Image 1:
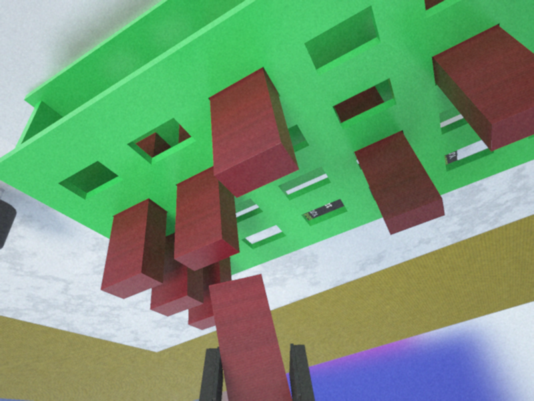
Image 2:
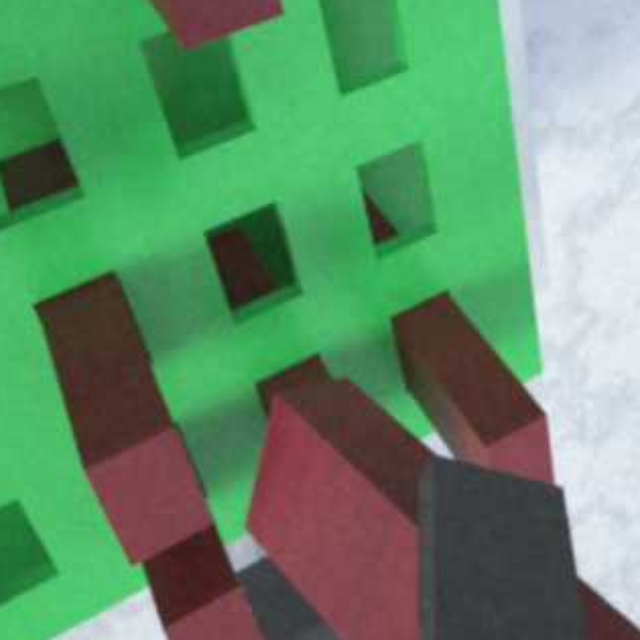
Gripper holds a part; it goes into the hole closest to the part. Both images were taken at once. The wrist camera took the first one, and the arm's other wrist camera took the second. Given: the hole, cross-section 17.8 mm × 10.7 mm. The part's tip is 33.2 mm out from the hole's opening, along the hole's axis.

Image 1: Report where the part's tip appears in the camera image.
(235, 283)

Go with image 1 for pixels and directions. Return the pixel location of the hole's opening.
(238, 213)

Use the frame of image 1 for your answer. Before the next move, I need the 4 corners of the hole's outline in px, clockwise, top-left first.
(212, 215), (250, 198), (263, 211), (226, 227)

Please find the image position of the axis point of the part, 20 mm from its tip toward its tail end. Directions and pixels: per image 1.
(248, 347)

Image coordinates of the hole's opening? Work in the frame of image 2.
(255, 264)

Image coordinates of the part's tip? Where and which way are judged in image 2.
(295, 450)

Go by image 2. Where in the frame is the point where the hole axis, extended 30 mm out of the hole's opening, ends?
(338, 404)

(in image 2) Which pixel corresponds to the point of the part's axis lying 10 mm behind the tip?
(348, 502)

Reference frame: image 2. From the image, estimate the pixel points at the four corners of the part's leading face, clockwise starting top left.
(275, 392), (346, 376), (314, 503), (243, 527)

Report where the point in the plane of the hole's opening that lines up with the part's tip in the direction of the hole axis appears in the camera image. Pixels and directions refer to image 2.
(209, 285)

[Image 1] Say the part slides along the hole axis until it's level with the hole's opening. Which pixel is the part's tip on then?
(228, 205)

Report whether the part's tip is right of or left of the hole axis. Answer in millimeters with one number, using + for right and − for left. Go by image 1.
-3.3

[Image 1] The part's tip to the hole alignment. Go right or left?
right

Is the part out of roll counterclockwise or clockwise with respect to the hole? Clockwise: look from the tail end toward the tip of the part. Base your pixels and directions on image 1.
clockwise

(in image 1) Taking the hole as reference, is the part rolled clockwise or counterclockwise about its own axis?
clockwise

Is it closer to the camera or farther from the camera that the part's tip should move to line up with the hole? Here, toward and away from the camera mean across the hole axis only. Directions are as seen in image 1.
farther

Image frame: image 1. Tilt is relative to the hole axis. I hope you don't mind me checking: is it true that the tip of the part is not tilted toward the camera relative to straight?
No

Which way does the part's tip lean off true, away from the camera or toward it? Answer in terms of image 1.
Toward

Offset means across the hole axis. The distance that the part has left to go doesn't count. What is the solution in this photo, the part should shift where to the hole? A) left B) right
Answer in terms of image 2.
B

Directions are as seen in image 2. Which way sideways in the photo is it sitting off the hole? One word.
left
